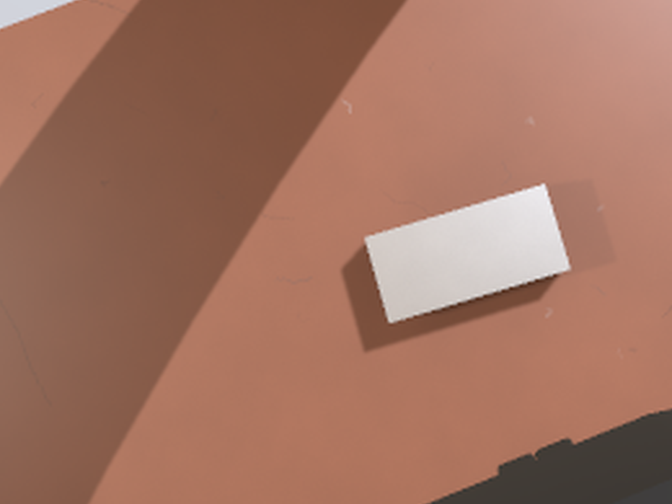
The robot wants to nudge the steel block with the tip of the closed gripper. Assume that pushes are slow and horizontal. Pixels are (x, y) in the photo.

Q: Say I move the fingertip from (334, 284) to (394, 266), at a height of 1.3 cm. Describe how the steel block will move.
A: It slides along with almost no turn.
